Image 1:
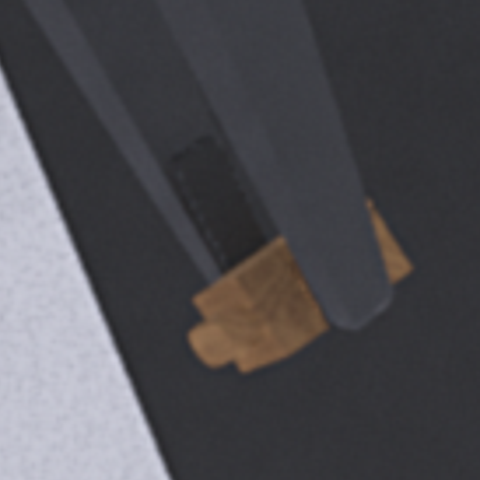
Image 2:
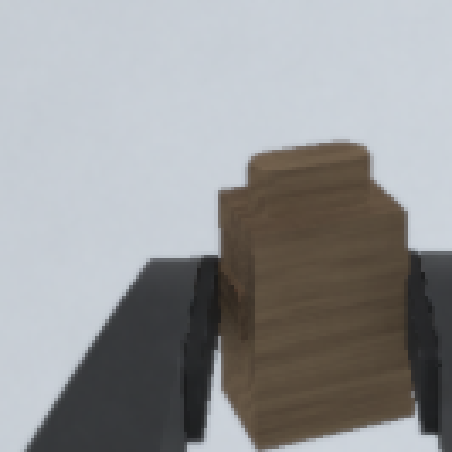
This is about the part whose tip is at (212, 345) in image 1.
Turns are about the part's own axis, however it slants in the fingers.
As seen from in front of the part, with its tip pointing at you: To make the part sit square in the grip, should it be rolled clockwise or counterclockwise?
Clockwise
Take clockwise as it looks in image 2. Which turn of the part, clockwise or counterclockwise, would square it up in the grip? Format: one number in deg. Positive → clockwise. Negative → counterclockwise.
19
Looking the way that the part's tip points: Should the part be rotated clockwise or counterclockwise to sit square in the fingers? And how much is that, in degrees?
Counterclockwise, 19 deg
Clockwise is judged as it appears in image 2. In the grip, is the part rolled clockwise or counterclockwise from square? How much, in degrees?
Counterclockwise, 19 deg
